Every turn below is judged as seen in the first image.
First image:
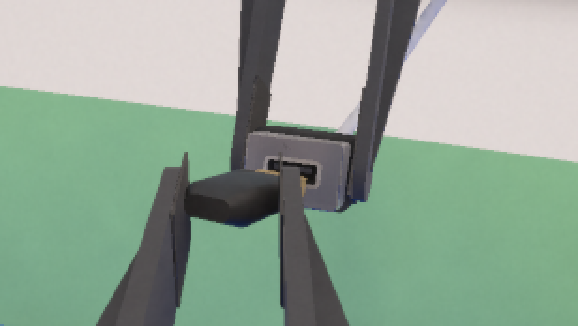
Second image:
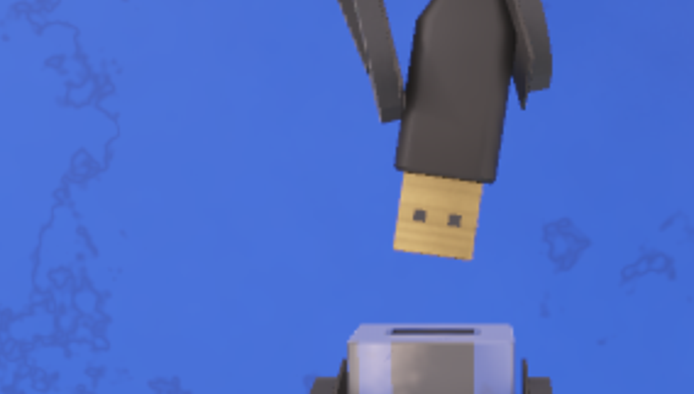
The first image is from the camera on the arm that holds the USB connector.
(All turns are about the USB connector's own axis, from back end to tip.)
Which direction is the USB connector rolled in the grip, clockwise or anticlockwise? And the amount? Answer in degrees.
Clockwise, 8°
